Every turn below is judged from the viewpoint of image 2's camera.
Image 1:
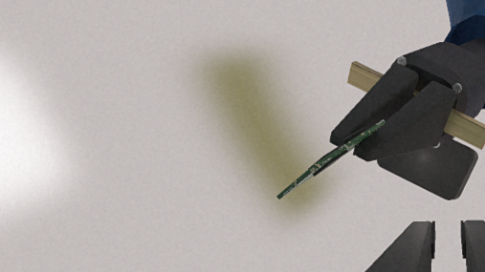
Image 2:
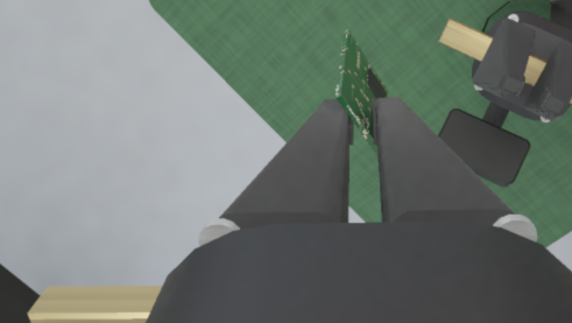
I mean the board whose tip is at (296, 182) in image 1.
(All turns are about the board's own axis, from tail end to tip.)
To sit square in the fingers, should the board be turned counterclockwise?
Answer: No
